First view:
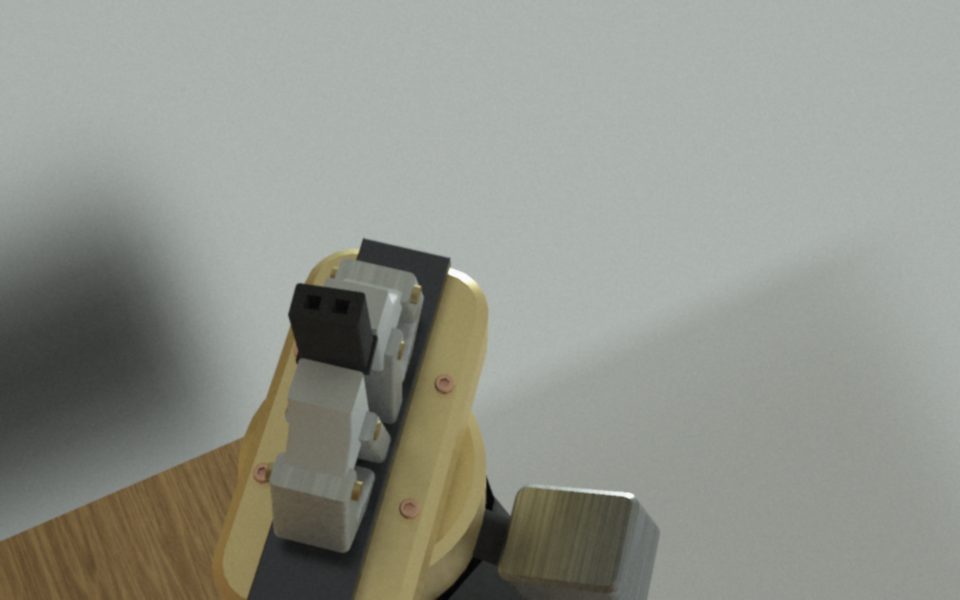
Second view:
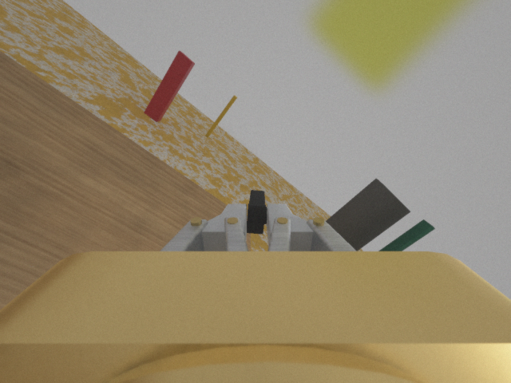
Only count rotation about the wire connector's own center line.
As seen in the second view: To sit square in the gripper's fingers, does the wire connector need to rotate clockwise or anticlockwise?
anticlockwise
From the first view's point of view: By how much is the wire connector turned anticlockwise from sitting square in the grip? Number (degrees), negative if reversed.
4
